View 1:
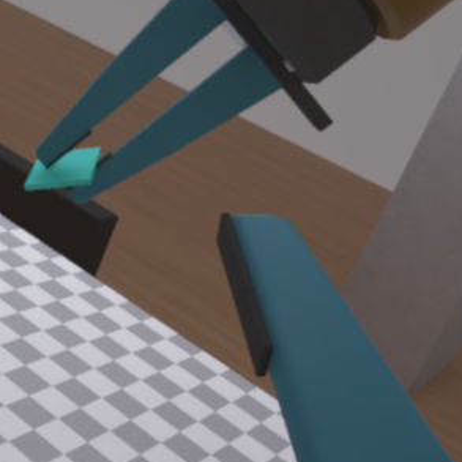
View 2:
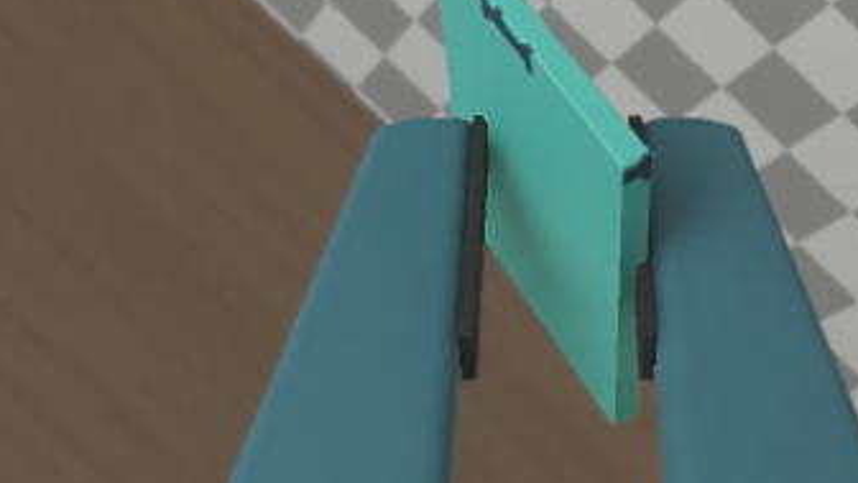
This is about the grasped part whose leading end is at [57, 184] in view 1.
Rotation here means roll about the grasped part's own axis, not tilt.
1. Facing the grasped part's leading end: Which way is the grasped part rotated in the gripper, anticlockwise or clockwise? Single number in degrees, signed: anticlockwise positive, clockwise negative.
-31

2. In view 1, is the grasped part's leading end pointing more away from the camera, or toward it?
Toward
